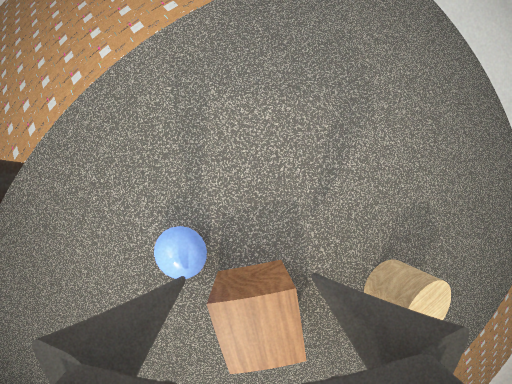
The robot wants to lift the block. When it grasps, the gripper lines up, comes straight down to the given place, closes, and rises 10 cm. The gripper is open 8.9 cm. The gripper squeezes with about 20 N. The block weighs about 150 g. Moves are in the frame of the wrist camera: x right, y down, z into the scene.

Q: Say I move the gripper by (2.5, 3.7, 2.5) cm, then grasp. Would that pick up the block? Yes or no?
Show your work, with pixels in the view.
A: Open fingertips: (226, 309) and (329, 302)
Their height above the table: 2.4 cm
Way in: a finger hits the block at (218, 334).
Answer: No
